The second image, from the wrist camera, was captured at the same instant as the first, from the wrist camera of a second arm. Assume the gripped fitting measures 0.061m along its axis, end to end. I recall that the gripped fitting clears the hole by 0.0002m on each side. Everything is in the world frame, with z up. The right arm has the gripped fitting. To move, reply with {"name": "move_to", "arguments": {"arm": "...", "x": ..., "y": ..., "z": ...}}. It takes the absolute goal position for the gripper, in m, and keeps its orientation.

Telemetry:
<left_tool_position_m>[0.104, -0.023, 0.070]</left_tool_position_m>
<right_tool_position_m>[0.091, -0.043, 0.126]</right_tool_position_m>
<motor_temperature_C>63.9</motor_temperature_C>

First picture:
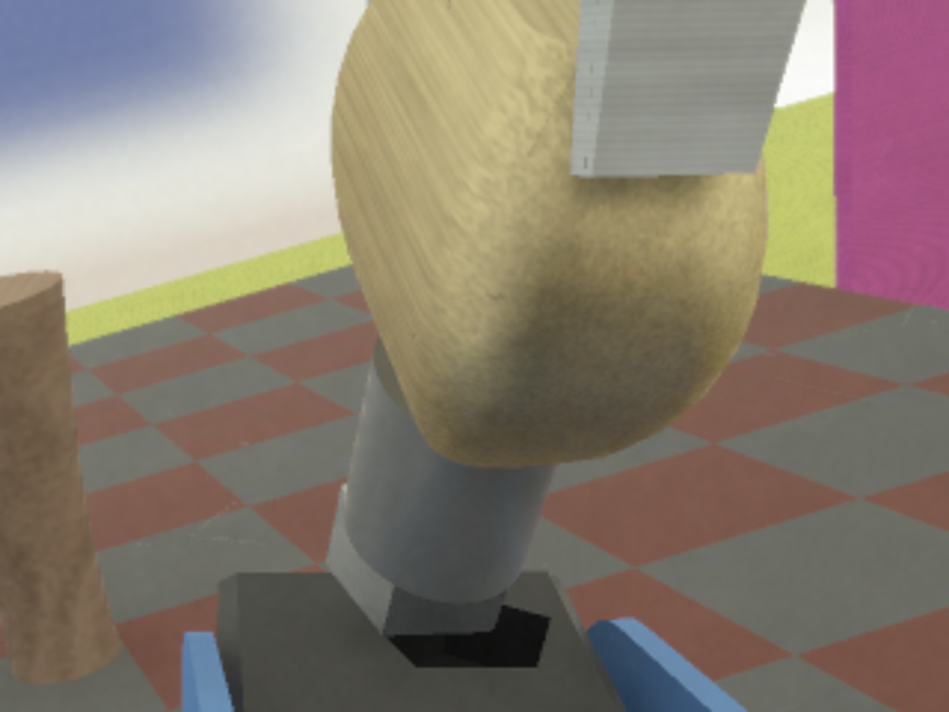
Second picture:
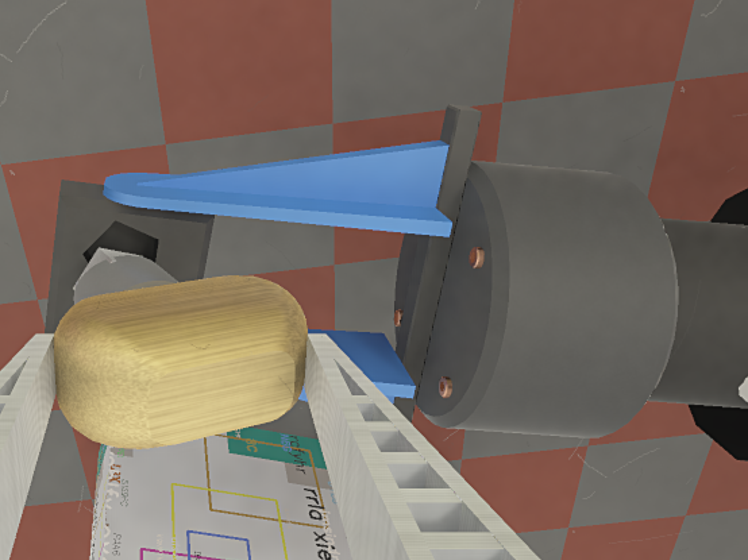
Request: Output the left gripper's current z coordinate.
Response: 0.070 m
